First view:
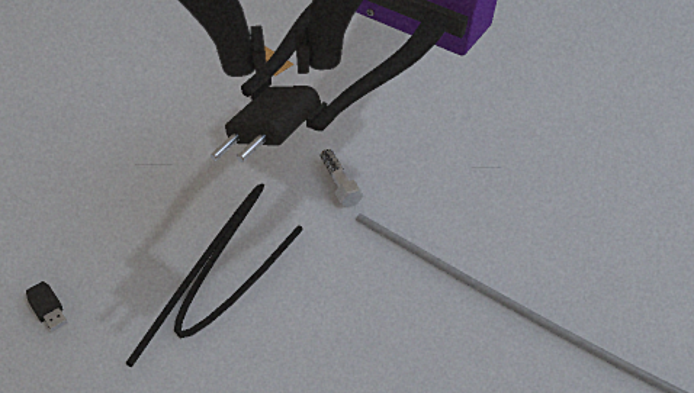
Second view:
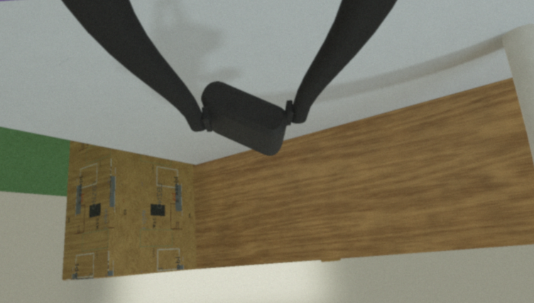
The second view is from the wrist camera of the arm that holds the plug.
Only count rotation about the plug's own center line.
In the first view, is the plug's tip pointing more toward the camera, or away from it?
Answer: Toward

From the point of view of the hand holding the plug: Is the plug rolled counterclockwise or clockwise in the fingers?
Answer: Clockwise
